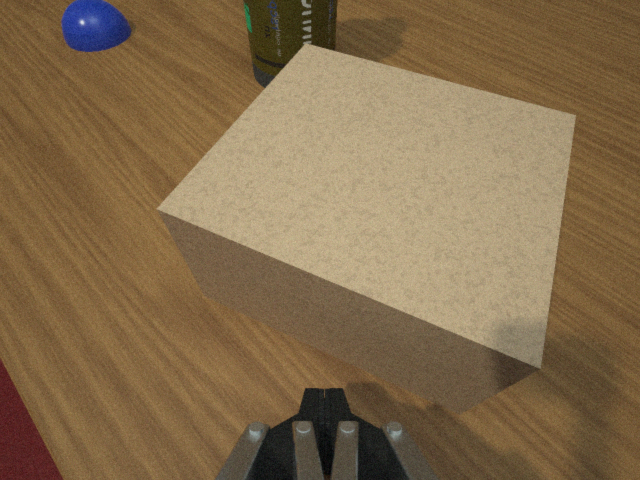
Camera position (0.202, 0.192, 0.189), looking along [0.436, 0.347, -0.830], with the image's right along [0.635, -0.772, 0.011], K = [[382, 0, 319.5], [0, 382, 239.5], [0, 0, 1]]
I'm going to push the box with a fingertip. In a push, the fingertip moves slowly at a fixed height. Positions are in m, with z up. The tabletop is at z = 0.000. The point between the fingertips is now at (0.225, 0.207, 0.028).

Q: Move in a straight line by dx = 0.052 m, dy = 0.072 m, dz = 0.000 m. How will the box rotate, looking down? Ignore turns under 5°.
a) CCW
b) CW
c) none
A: b

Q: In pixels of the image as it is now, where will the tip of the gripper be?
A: (278, 231)

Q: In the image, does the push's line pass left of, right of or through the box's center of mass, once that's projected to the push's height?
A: Left of it

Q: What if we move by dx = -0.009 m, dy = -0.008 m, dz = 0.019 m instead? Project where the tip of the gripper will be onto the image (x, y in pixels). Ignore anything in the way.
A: (326, 441)

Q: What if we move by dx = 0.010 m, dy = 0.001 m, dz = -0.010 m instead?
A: (336, 395)
